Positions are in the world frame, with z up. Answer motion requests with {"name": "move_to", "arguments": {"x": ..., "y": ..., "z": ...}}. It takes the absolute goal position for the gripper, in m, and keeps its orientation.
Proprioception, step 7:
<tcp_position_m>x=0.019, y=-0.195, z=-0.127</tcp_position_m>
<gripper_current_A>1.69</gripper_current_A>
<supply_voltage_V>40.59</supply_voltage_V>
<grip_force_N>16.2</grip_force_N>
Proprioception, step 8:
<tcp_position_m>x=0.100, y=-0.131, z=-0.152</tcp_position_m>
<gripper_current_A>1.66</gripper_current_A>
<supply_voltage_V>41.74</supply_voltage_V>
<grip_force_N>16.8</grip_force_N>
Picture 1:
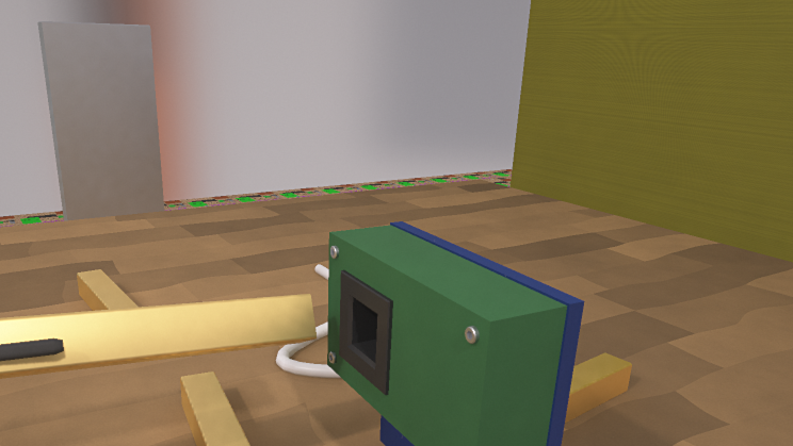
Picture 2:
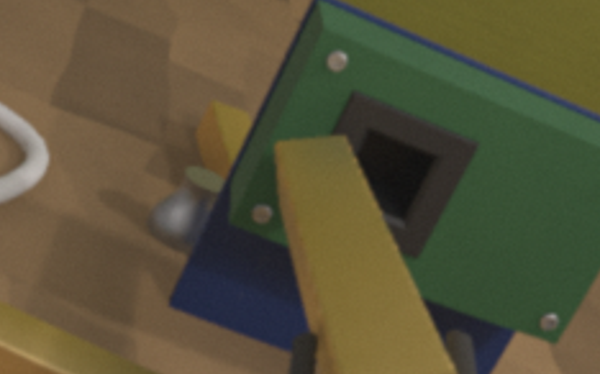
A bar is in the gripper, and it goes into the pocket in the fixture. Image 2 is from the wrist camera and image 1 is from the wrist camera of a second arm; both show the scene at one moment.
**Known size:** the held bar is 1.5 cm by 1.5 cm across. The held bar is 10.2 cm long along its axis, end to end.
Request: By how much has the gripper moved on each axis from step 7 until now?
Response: x=0.081, y=0.064, z=-0.025
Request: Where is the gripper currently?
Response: x=0.100, y=-0.131, z=-0.152
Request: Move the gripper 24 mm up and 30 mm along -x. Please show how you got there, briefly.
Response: Now at x=0.100, y=-0.131, z=-0.152
Move by x=-0.030, y=0.000, z=0.024
x: 0.100 - 0.030 = 0.070
y: -0.131 + 0.000 = -0.131
z: -0.152 + 0.024 = -0.128
Answer: {"name": "move_to", "arguments": {"x": 0.070, "y": -0.131, "z": -0.128}}
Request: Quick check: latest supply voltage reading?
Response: 41.74 V
